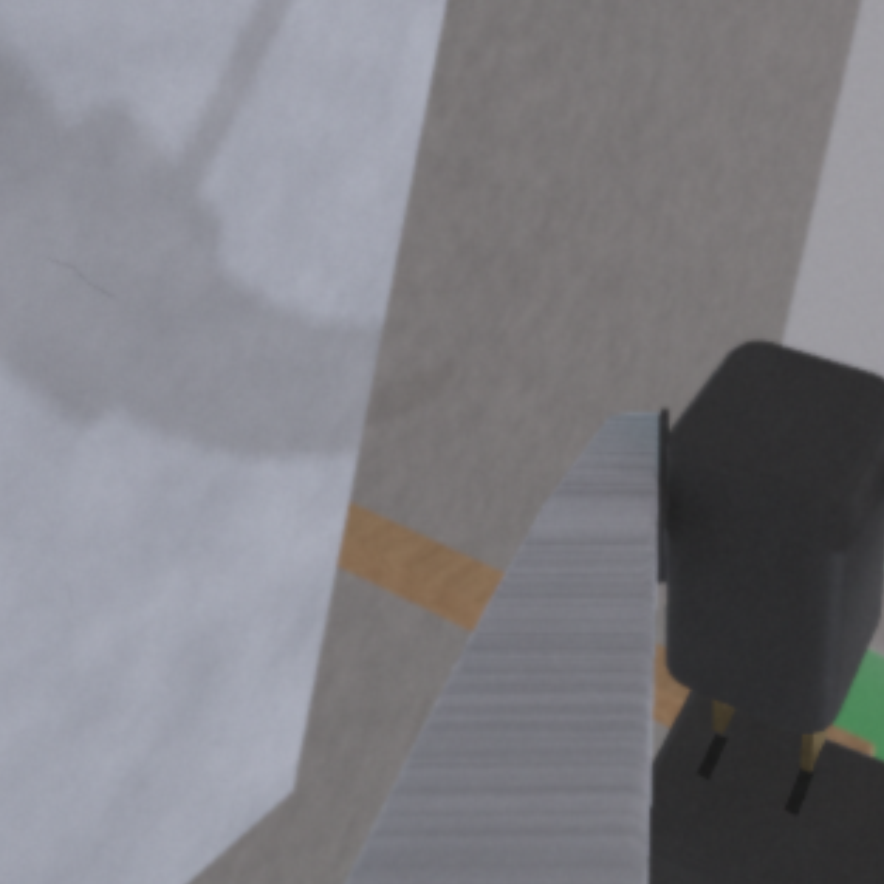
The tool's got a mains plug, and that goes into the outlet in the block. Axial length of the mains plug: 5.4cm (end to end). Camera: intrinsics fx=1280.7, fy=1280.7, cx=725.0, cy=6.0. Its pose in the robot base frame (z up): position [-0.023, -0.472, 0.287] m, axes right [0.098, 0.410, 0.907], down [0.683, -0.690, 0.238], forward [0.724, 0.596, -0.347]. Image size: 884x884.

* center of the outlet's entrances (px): (755, 773)
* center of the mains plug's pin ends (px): (770, 733)
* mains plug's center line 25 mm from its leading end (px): (777, 592)
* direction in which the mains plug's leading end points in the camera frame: [-0.03, 0.93, 0.36]
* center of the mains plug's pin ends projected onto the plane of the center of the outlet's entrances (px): (768, 765)
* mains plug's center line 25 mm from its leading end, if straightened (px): (777, 592)
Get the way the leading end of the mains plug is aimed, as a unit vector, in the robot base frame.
[0.90, -0.44, 0.07]
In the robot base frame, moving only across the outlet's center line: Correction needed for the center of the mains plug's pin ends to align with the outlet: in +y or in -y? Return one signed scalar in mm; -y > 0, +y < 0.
1.7
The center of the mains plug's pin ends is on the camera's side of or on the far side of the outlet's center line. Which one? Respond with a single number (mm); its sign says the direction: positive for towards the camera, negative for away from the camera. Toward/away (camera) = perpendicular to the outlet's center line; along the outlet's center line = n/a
-1.3
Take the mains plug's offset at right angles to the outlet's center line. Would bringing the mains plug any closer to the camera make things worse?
No
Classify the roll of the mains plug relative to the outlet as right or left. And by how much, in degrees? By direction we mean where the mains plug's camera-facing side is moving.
2 deg left
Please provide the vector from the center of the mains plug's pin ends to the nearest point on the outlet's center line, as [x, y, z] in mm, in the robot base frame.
[-0.7, -1.7, -1.2]
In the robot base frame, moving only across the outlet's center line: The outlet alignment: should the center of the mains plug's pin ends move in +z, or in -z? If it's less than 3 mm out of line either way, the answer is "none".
none
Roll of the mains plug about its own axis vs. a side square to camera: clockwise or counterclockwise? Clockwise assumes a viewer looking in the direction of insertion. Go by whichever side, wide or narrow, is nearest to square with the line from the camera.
clockwise
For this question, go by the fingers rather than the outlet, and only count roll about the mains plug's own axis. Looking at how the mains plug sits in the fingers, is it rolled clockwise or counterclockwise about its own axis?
clockwise
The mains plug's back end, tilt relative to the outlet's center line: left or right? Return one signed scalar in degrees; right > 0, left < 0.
0
